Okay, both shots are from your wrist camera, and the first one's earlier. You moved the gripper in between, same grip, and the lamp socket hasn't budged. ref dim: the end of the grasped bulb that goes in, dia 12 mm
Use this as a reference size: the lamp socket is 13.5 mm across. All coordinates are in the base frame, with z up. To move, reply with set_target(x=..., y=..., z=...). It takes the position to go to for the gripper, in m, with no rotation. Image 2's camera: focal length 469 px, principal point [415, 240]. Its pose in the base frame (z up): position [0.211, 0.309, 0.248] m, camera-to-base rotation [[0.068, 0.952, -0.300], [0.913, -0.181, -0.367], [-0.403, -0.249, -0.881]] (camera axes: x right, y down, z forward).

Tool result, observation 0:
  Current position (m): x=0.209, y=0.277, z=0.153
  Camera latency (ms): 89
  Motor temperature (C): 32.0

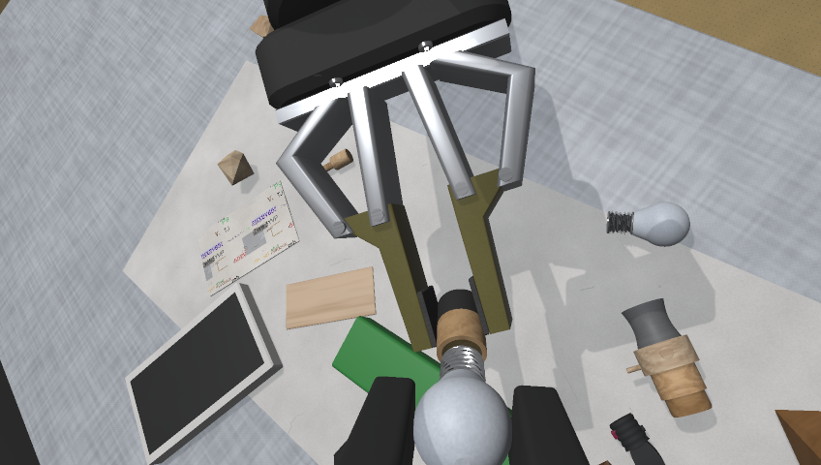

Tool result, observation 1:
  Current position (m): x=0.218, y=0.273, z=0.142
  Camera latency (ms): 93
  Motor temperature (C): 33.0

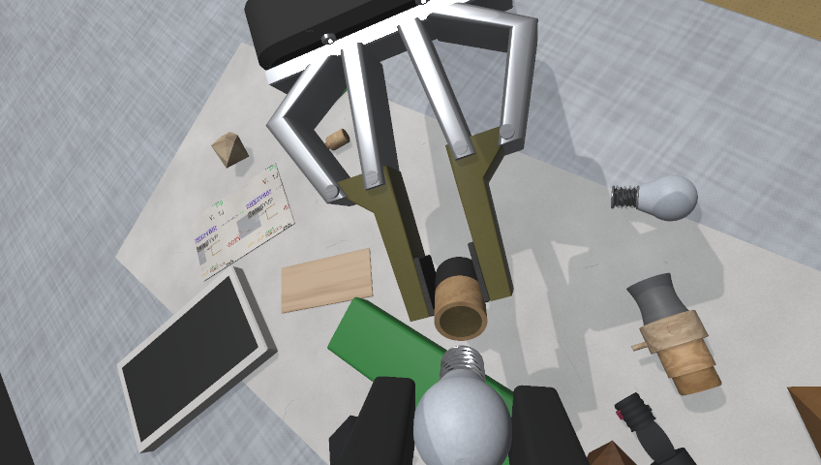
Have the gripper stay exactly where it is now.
set_target(x=0.218, y=0.273, z=0.142)
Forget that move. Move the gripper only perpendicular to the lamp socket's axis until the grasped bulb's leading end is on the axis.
set_target(x=0.222, y=0.271, z=0.138)
